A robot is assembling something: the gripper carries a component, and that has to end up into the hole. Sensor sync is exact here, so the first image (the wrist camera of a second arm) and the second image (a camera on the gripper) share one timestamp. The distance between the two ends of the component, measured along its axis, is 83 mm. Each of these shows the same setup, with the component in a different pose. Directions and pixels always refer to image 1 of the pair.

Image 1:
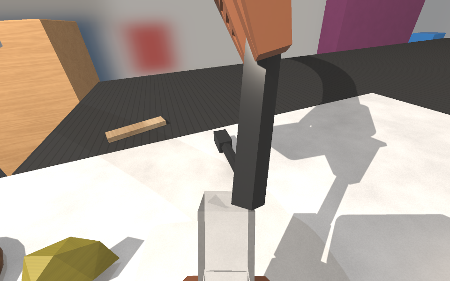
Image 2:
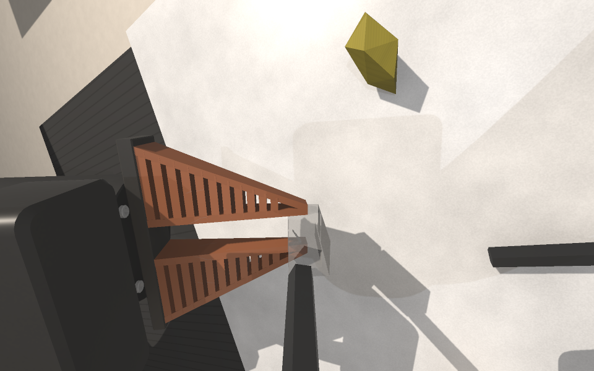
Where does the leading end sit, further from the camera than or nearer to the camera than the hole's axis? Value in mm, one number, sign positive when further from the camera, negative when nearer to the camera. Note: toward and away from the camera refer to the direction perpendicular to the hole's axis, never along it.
-2.6
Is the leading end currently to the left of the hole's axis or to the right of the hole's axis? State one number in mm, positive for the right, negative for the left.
+6.0
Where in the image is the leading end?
[246, 202]
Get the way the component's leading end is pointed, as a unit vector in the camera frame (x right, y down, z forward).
[-0.08, 0.99, 0.12]
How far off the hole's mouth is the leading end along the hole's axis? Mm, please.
0.6 mm

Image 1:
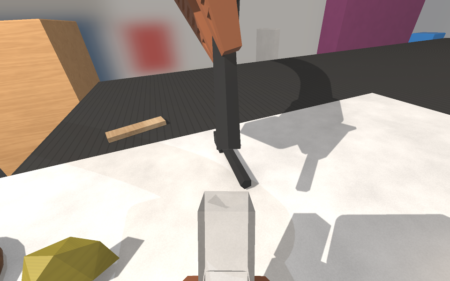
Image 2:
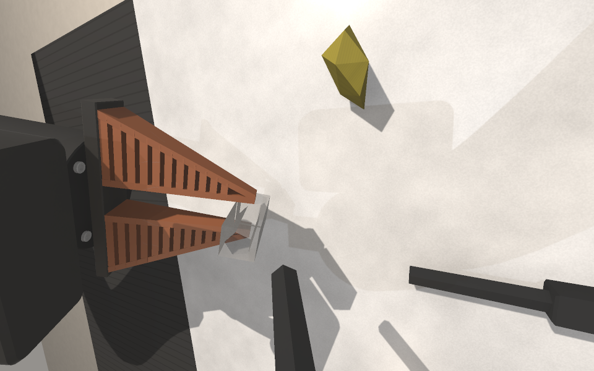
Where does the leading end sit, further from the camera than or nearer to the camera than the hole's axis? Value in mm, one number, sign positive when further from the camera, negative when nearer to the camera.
+20.8
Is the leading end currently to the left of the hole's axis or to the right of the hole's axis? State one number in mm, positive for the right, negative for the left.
+0.8
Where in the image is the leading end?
[228, 149]
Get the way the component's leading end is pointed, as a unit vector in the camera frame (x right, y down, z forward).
[0.04, 1.00, -0.06]
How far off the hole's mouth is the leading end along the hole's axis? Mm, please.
13.0 mm

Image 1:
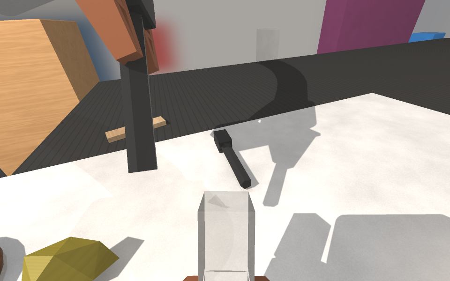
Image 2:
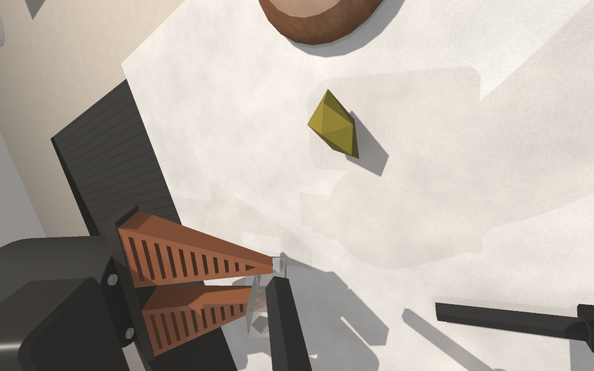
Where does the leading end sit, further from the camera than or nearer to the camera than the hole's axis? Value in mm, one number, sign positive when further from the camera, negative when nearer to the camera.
+14.0
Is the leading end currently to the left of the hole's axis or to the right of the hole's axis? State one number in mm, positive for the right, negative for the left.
-25.5
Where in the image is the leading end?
[144, 170]
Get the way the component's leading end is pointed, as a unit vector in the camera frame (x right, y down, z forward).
[0.14, 0.98, -0.12]
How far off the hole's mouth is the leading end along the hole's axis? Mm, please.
7.0 mm
